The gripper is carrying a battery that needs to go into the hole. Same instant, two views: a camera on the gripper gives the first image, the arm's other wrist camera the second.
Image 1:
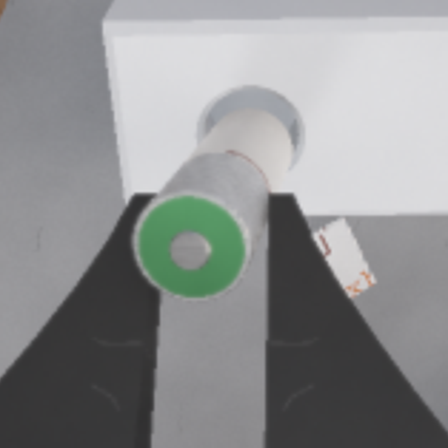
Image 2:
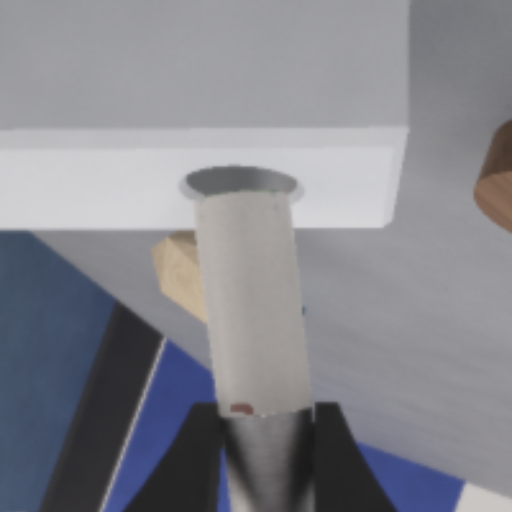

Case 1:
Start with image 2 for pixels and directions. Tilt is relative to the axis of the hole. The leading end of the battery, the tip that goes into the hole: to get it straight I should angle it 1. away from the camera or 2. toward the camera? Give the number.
1
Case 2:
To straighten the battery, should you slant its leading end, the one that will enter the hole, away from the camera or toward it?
away
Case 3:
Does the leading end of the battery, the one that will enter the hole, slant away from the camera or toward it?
toward
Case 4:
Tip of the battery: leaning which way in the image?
Left
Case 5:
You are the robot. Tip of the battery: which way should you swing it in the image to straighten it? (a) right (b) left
a
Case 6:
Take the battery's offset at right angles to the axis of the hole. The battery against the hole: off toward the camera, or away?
toward the camera
